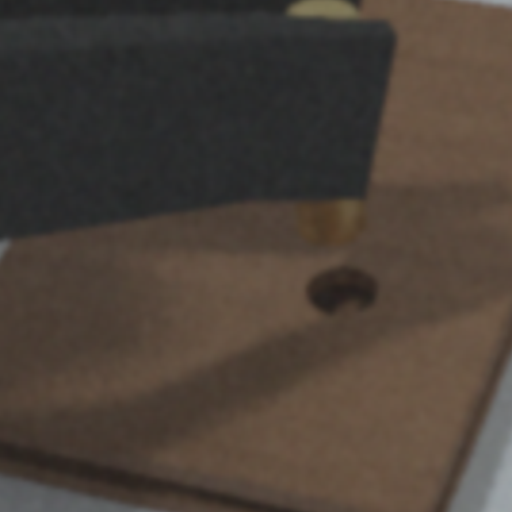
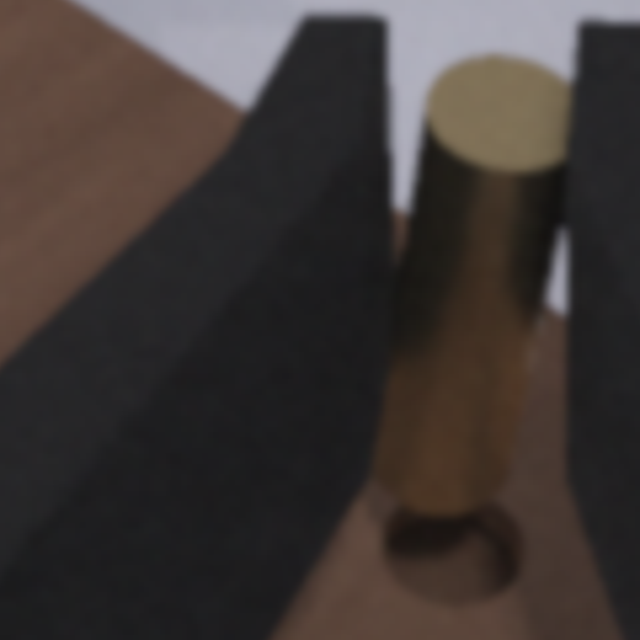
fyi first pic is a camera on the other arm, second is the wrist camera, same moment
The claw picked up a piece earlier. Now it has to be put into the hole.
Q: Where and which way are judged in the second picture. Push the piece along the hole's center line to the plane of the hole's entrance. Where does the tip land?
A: (422, 549)
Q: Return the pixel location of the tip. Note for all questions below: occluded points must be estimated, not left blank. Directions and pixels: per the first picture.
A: (331, 223)
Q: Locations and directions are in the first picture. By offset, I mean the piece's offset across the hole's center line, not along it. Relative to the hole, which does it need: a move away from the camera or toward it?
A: toward
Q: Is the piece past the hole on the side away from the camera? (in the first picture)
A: Yes
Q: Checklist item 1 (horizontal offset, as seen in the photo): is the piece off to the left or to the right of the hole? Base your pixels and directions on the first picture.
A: Left
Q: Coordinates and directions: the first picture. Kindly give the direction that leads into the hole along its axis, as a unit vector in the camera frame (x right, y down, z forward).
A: [0.05, 0.73, 0.68]
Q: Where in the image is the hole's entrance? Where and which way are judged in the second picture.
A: (453, 545)
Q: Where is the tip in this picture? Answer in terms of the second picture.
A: (440, 457)
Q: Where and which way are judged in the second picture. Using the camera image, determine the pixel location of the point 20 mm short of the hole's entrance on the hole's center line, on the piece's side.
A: (493, 354)
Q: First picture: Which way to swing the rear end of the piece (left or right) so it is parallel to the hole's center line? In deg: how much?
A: 0°
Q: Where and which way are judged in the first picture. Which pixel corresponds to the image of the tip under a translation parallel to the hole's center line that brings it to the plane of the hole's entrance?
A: (333, 281)
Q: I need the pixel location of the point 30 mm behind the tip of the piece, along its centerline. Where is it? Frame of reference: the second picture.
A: (503, 128)
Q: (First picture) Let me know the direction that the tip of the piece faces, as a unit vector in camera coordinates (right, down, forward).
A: [0.05, 0.73, 0.68]
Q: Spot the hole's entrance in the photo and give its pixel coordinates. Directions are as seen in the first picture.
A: (342, 291)
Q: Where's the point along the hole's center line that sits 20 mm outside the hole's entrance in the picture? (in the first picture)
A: (336, 171)
